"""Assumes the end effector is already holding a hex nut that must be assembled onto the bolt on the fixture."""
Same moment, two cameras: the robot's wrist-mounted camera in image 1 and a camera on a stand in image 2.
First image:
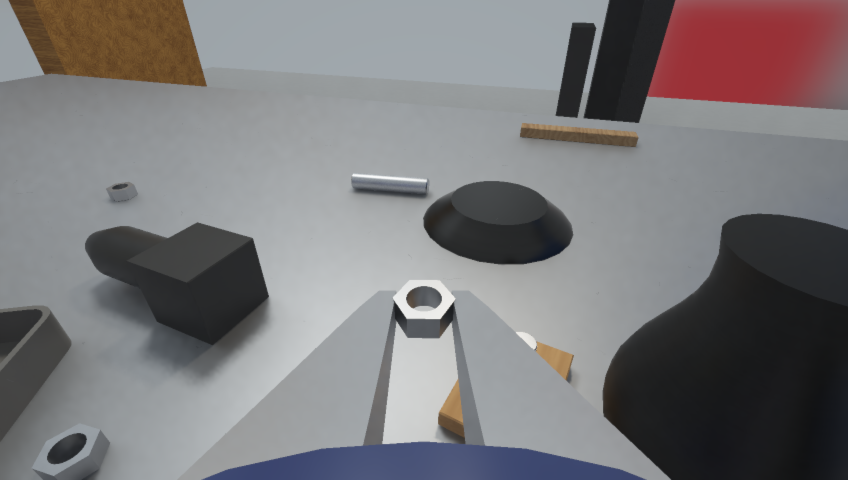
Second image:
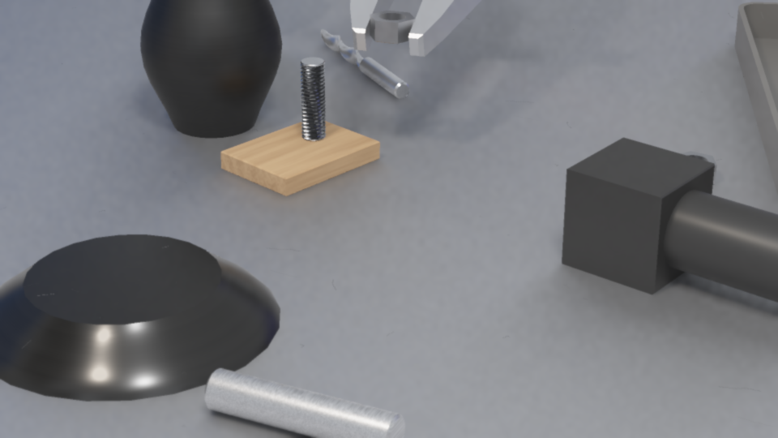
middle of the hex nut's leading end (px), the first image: (424, 318)
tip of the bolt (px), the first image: (522, 342)
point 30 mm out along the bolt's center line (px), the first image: (536, 268)
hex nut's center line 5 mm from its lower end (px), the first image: (424, 306)
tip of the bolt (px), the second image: (312, 61)
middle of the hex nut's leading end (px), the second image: (392, 37)
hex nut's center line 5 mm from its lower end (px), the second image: (392, 25)
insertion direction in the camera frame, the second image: [0.00, 0.90, 0.43]
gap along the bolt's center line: 12 mm
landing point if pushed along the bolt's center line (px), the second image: (391, 67)
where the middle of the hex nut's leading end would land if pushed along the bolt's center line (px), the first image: (424, 346)
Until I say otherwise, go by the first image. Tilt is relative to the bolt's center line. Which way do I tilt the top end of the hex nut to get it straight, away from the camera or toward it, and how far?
Away from the camera, 3 degrees
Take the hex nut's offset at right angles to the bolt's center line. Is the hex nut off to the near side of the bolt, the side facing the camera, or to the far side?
near
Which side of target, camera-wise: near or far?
Near.
